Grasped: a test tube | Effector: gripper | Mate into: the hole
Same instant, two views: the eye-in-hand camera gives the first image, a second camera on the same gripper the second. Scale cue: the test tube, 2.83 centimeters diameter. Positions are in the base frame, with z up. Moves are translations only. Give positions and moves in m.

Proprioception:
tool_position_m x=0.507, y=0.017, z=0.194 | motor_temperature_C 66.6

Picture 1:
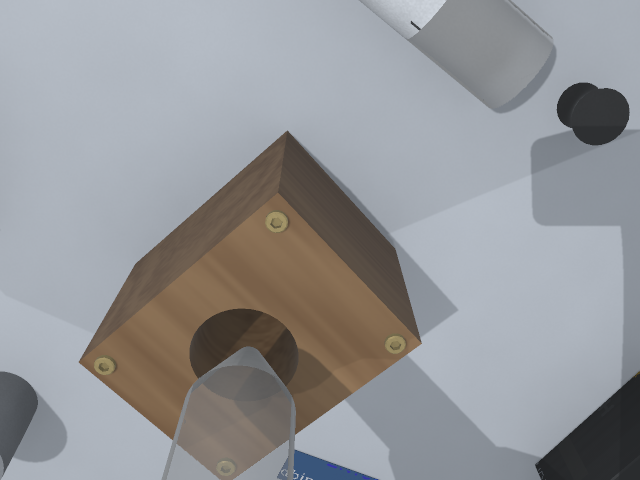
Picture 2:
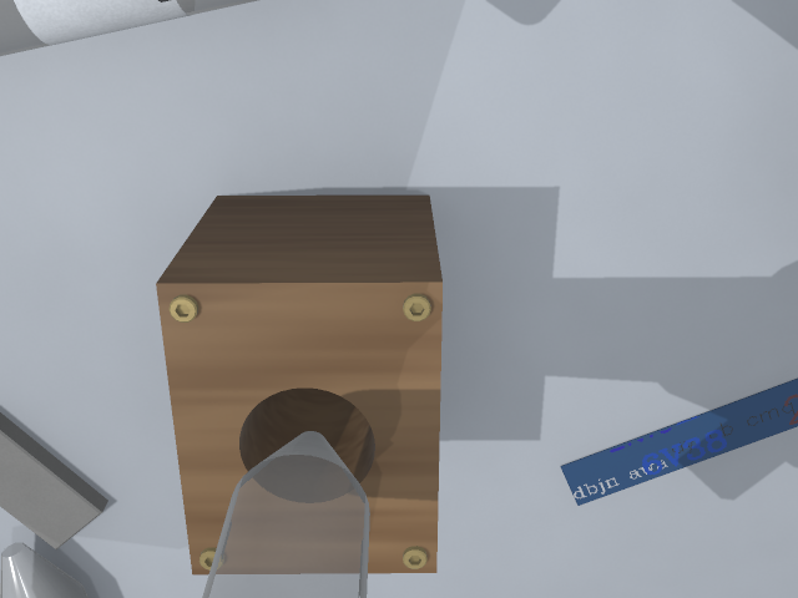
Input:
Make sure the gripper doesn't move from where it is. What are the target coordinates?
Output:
x=0.507, y=0.017, z=0.194
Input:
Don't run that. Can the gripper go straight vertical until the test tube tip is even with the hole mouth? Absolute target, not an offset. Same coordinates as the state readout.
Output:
x=0.507, y=0.017, z=0.194
